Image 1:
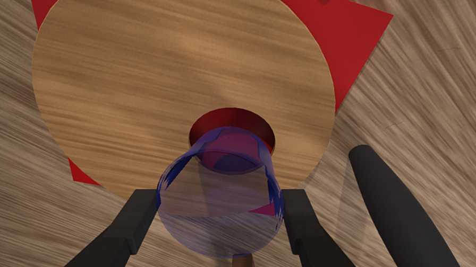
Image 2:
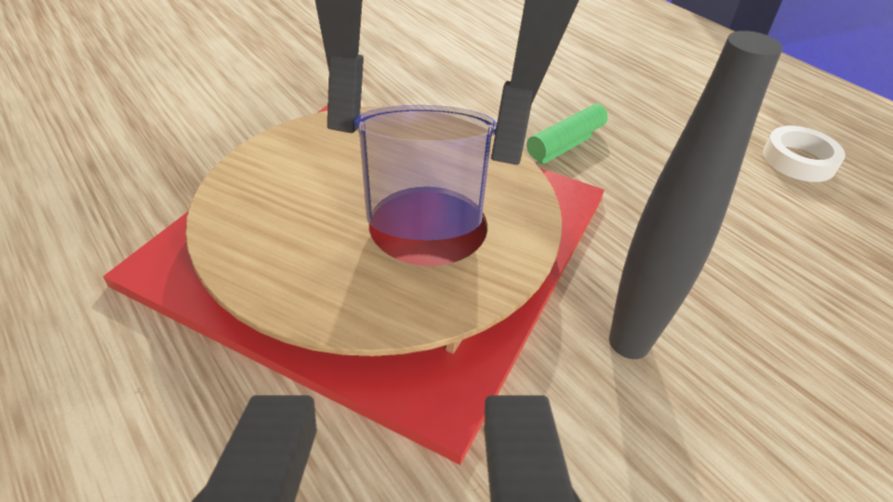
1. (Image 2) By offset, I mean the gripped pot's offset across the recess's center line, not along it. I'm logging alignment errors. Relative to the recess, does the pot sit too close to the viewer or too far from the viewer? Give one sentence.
It sits too close to the viewer.
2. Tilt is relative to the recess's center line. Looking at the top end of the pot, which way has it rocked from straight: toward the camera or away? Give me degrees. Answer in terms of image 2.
Away from the camera, 18°
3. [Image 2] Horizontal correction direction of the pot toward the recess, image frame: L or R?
R
